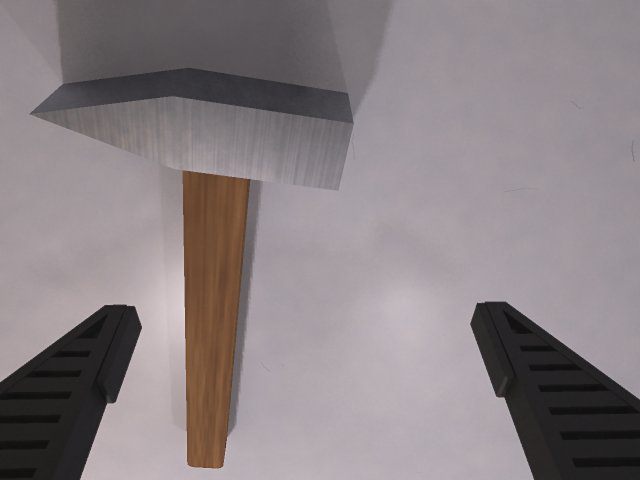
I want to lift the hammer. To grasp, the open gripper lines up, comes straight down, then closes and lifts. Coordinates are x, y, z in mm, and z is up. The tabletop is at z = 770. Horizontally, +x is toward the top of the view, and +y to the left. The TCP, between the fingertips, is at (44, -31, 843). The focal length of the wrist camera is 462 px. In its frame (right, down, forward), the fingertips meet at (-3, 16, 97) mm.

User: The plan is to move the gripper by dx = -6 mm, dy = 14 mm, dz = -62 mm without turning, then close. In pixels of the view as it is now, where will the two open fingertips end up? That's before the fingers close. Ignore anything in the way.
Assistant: (154, 184) and (372, 184)

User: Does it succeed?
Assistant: Yes

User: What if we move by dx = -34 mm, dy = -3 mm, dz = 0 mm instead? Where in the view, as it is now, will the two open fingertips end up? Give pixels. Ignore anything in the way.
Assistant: (184, 406) and (457, 401)

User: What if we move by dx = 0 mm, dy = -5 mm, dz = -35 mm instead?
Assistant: (196, 215) and (455, 214)

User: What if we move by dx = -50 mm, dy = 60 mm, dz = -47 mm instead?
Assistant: (41, 314) and (240, 312)

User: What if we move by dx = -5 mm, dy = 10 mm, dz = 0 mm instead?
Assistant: (95, 331) and (420, 328)

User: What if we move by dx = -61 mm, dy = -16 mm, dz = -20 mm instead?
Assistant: (250, 396) and (463, 393)

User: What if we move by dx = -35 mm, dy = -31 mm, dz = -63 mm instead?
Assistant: (296, 249) and (488, 248)

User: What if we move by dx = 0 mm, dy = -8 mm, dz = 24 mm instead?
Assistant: (144, 425) and (557, 418)
